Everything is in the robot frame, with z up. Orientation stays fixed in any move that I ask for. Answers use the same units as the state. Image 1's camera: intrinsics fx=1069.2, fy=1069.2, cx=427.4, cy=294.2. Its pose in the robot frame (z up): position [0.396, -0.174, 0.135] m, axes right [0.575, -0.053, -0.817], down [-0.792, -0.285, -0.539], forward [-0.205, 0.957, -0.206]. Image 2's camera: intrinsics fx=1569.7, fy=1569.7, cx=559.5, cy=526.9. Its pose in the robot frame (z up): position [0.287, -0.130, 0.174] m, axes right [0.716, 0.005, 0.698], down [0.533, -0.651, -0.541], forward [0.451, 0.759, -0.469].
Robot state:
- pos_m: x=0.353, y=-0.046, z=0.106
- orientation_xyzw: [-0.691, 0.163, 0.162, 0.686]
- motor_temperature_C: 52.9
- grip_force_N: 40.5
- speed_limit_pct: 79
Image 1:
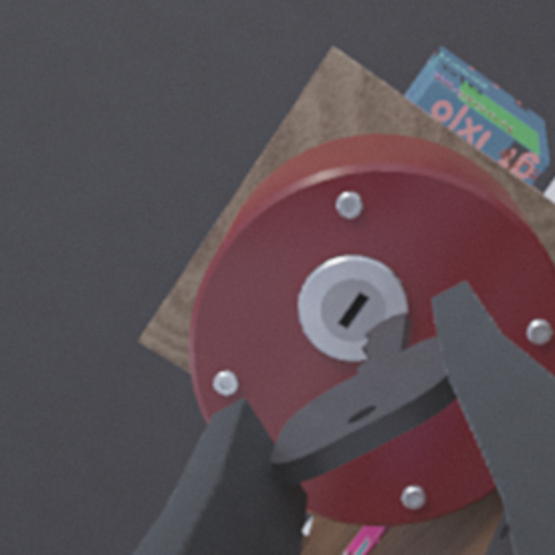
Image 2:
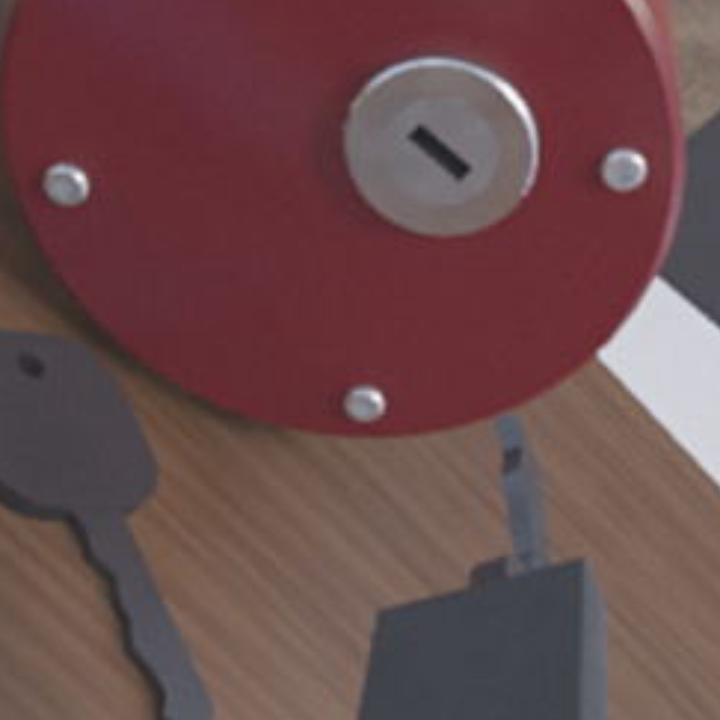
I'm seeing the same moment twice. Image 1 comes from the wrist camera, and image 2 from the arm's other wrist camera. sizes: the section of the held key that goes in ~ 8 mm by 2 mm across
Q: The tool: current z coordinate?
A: 0.106
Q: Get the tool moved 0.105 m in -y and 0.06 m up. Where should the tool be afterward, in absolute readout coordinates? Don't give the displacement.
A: x=0.353, y=-0.151, z=0.166
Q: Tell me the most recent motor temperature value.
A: 52.9 C
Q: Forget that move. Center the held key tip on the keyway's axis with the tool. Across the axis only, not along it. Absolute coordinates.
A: x=0.340, y=-0.046, z=0.105
